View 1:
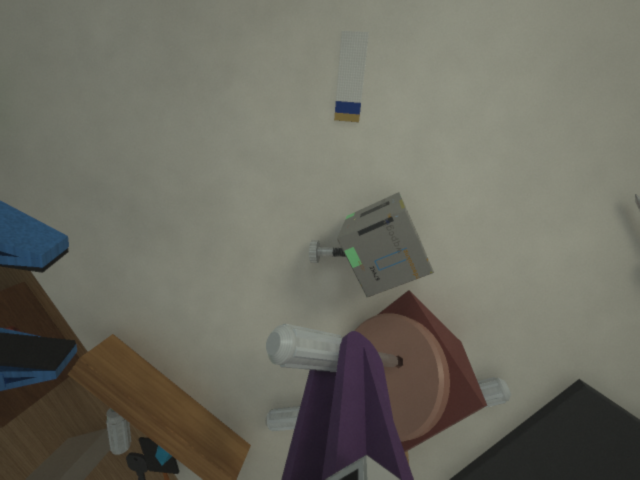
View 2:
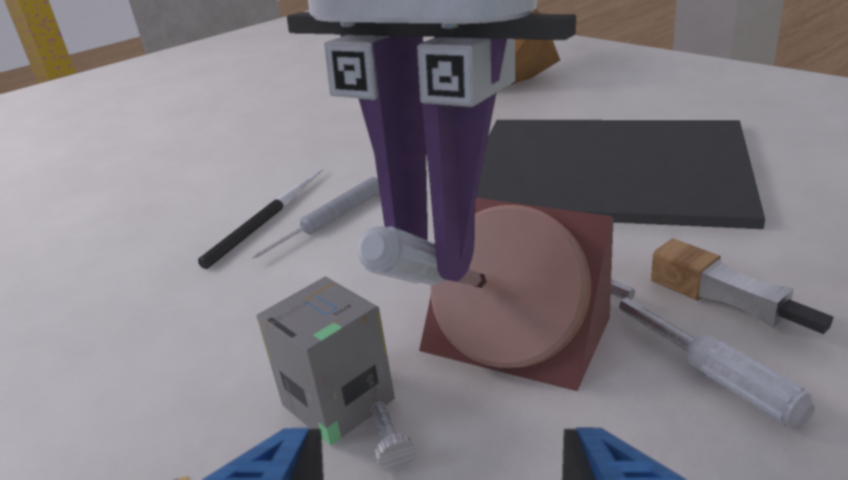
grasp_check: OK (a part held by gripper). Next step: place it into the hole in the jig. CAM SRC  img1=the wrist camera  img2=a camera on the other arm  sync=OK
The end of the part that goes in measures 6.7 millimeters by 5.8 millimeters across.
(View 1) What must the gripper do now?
It's lined up and straight, so guide it straight in.

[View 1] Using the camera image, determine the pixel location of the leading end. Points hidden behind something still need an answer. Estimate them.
(393, 361)

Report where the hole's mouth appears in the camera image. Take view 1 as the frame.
(398, 361)

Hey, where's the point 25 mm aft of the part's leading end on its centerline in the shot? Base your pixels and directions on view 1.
(368, 357)

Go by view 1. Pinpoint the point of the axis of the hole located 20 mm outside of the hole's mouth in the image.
(379, 359)

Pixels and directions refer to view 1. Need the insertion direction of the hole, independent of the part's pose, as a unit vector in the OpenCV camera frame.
[0.64, 0.34, 0.68]

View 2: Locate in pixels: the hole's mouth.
(479, 280)

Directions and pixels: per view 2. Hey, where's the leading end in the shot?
(474, 278)

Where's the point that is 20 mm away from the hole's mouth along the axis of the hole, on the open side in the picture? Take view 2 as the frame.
(461, 274)

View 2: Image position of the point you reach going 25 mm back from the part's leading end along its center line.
(451, 271)

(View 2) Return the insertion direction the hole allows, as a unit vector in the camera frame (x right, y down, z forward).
[0.42, 0.16, 0.89]

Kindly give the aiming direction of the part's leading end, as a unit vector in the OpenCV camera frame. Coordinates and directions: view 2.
[0.42, 0.16, 0.89]

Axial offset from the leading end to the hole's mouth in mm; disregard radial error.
5.6 mm

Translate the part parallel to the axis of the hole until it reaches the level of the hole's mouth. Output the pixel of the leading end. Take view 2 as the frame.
(479, 280)

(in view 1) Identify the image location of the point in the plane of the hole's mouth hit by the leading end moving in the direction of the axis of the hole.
(398, 361)
